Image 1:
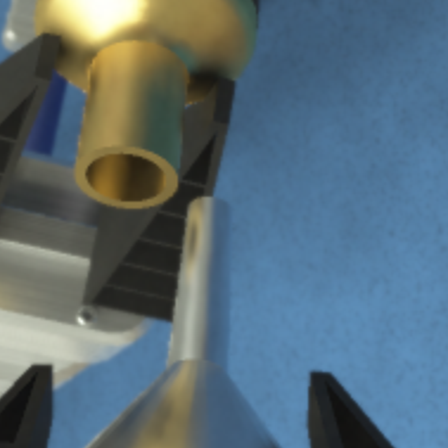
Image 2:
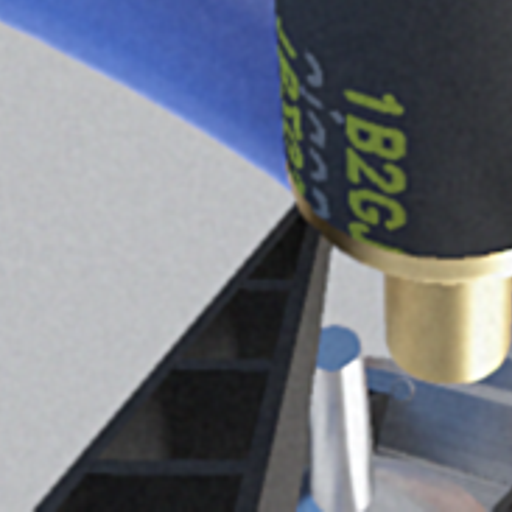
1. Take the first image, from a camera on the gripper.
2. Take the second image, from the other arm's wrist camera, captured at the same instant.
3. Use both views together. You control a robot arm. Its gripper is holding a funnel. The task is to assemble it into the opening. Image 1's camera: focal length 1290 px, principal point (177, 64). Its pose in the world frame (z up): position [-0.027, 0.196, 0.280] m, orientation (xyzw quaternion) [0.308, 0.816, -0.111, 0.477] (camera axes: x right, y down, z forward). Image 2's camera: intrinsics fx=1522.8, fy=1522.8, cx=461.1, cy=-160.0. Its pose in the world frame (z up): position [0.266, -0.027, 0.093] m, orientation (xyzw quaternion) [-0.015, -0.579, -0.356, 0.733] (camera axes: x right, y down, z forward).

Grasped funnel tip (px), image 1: (210, 210)
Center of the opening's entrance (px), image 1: (126, 178)
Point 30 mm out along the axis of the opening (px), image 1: (104, 346)
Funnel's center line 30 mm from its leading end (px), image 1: (197, 375)
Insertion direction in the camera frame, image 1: [0.08, -0.75, 0.66]
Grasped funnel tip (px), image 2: (333, 347)
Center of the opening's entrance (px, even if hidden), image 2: (447, 331)
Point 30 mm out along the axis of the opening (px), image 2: (445, 475)
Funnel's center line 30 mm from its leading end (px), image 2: (343, 485)
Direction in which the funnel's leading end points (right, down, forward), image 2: [0.00, -0.83, -0.55]
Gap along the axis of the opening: 0.1 cm
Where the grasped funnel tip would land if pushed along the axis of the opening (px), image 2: (333, 344)
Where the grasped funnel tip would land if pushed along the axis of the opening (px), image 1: (210, 206)
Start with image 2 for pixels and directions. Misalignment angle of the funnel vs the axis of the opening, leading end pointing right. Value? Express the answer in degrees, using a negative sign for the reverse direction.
-1
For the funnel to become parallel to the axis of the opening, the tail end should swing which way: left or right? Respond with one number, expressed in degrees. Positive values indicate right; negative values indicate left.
-1
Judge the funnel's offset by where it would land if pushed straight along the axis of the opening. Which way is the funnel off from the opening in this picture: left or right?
left
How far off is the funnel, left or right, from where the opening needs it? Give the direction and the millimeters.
15 mm left
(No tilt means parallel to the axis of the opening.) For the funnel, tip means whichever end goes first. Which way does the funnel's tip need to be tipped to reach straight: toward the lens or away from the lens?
Away from the lens, by 2°.
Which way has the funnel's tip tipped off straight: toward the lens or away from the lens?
Toward the lens, by 2°.
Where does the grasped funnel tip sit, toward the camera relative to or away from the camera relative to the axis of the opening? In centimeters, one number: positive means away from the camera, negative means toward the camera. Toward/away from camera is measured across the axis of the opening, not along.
-0.1
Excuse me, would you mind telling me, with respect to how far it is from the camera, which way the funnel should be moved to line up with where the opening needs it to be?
Farther from the camera
